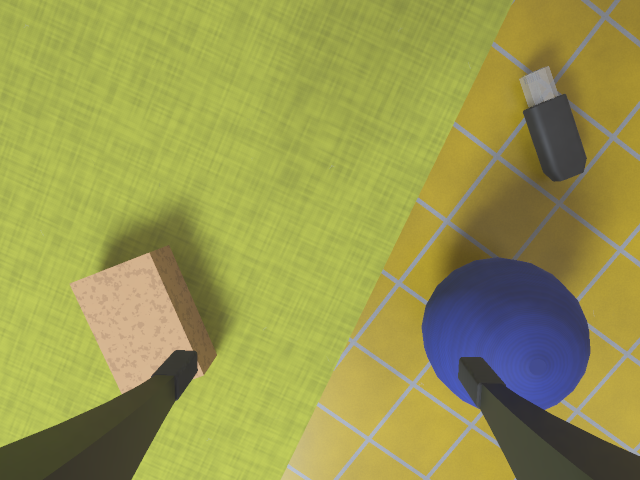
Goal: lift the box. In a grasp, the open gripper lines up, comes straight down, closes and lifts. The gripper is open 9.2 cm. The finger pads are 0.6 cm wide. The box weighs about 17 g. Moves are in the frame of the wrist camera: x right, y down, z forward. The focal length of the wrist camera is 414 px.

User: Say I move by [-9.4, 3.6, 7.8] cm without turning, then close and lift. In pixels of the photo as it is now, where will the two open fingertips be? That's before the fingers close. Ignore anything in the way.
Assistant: [67, 385] and [235, 389]

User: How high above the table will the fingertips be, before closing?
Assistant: 0.7 cm

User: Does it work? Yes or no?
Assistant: No

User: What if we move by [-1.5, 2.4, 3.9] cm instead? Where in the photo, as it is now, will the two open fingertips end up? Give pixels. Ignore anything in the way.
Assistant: [189, 389] and [394, 394]

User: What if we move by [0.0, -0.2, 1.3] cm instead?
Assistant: [207, 345] and [446, 351]

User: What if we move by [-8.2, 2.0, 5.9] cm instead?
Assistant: [69, 367] and [252, 371]
